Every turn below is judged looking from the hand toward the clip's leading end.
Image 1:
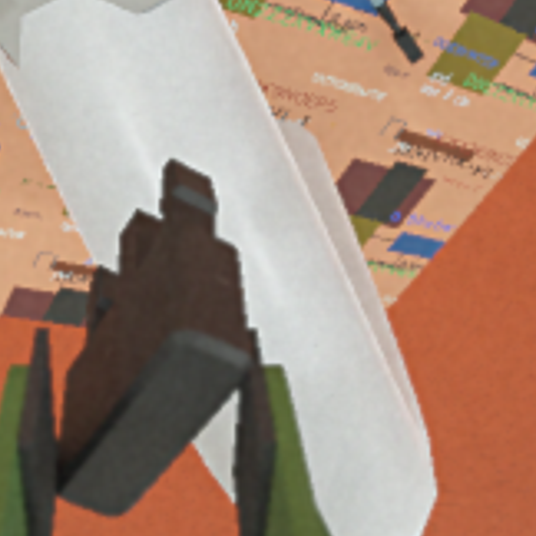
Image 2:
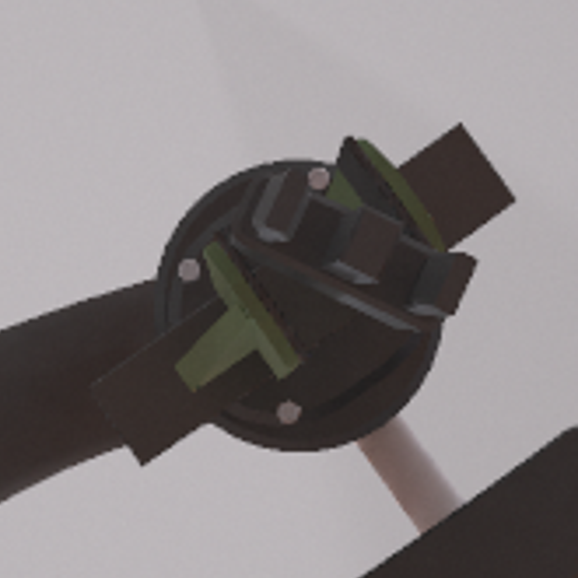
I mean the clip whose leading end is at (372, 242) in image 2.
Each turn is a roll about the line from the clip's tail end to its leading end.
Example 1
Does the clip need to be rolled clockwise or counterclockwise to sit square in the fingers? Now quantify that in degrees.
30 degrees counterclockwise
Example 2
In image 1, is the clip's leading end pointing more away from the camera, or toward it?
away
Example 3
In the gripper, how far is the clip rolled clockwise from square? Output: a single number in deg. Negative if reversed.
30
